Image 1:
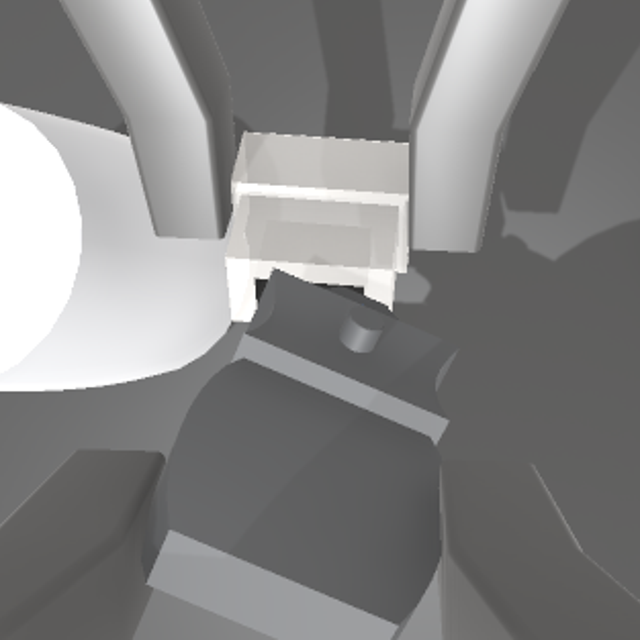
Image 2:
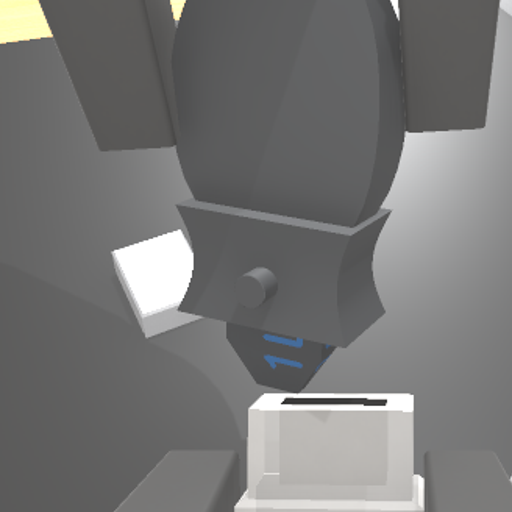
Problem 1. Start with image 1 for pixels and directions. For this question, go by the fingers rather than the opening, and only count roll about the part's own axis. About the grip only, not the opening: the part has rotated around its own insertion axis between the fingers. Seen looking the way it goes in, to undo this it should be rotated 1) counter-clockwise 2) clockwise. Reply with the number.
1

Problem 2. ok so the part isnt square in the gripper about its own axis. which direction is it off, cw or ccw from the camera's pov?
cw

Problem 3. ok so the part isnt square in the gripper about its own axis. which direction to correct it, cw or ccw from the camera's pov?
ccw

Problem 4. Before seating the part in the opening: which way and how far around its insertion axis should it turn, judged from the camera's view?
counterclockwise 19°

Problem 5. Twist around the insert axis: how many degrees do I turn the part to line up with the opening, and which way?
19°, counterclockwise

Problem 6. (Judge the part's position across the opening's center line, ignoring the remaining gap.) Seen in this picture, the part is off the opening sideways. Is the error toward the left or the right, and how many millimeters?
Toward the right, 6.8 mm

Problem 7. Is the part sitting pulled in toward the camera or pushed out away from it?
Pulled in toward the camera, 3.3 mm.

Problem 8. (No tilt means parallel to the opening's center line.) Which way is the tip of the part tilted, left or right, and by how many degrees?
Right, 6 degrees

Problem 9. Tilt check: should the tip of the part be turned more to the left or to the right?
left

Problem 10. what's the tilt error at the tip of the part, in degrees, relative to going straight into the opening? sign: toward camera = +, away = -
-17°
